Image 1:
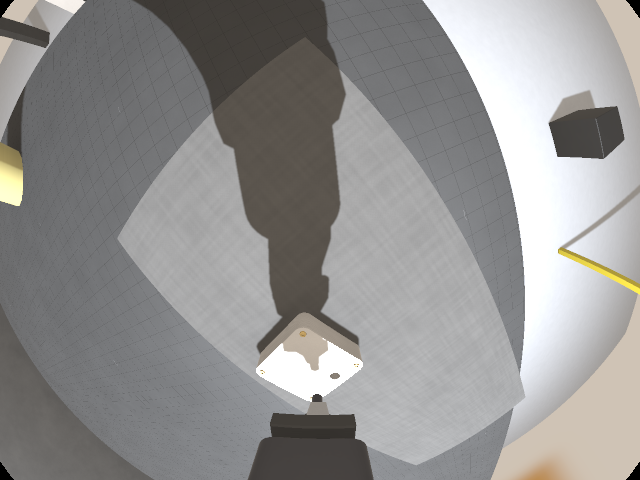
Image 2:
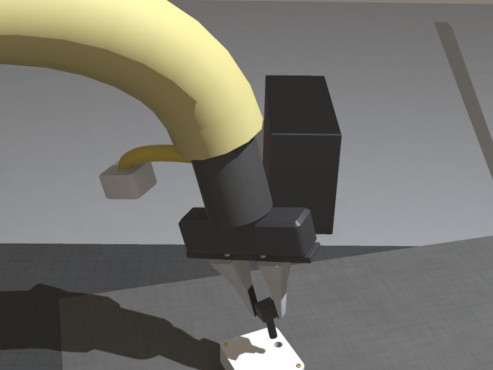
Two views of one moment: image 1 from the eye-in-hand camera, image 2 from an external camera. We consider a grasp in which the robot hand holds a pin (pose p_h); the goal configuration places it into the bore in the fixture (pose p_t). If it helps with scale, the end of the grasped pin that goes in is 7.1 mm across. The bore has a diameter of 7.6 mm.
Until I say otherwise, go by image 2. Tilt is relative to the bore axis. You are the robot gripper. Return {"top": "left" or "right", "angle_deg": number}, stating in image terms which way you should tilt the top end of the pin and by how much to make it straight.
{"top": "right", "angle_deg": 14}
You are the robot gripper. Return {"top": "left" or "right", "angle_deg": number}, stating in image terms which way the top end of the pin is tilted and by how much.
{"top": "left", "angle_deg": 14}
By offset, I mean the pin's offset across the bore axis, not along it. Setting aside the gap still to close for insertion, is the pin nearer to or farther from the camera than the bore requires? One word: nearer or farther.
nearer
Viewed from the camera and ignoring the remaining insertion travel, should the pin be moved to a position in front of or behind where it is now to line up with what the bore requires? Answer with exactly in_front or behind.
behind
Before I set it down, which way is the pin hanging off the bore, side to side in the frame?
Left
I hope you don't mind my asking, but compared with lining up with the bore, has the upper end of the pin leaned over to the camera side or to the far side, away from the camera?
Far side
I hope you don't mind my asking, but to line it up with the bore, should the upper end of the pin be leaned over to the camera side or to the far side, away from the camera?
Camera side
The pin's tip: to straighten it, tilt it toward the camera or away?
Away, by 6°.
